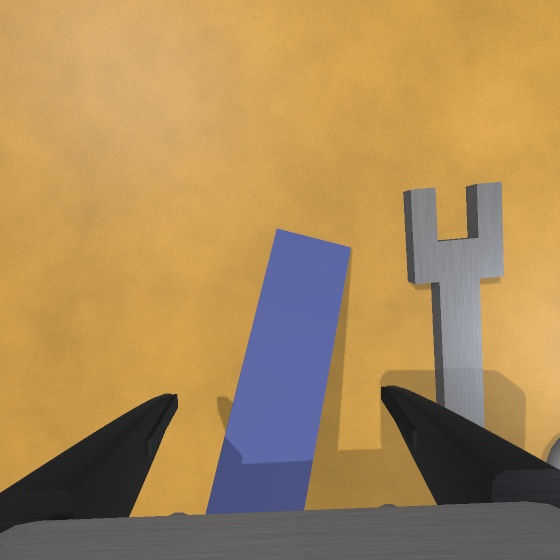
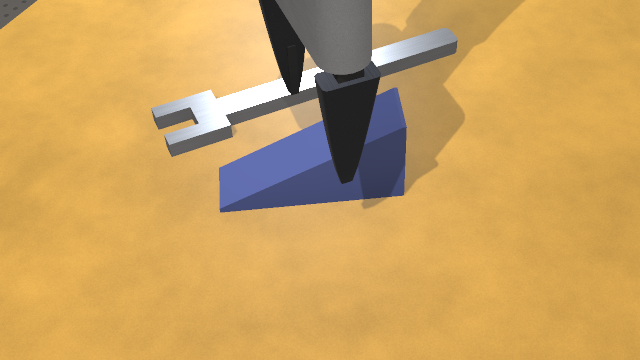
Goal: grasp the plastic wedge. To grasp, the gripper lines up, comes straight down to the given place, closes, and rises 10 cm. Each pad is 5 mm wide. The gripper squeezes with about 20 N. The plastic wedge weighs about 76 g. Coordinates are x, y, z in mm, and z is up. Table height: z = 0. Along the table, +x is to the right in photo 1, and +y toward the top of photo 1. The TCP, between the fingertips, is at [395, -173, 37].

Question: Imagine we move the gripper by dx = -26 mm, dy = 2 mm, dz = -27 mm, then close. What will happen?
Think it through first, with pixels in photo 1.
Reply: Open fingertips: [128, 368] and [299, 362]
Their height above the table: 10 mm
Way in: a finger hits the plastic wedge at [304, 383].
Answer: A finger hits the plastic wedge on the way in.
